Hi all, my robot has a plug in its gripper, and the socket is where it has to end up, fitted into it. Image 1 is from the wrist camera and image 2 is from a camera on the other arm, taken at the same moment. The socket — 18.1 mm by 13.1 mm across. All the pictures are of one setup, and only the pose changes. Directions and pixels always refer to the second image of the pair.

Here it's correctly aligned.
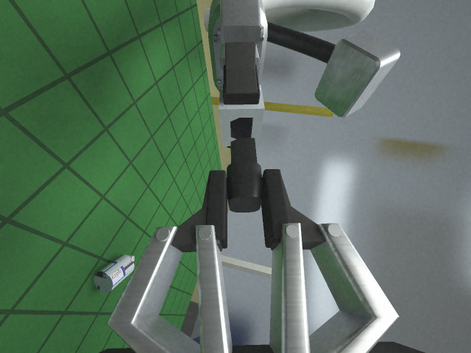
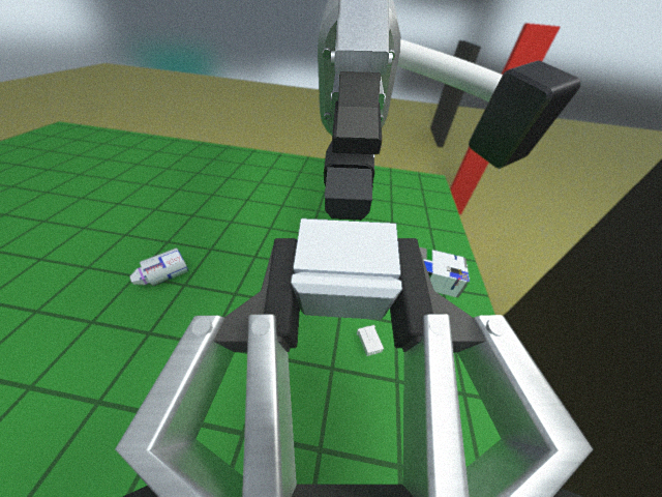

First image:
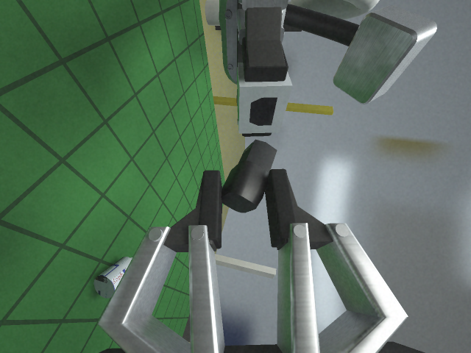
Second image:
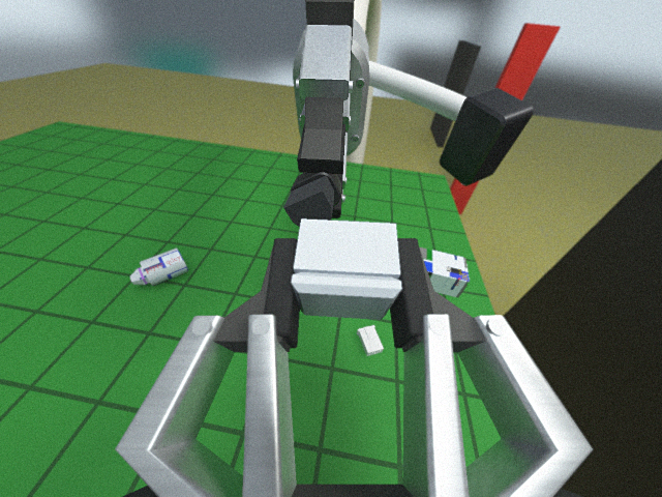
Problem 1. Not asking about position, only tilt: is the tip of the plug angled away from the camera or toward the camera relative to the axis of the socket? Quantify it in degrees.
toward, 23 degrees

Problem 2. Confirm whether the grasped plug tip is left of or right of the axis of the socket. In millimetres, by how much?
left, 14.5 mm

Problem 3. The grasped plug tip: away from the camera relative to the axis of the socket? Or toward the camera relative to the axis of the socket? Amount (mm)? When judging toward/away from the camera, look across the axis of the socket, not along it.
away, 2.6 mm
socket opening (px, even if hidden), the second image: [346, 242]
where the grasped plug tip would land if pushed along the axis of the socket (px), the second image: [306, 243]
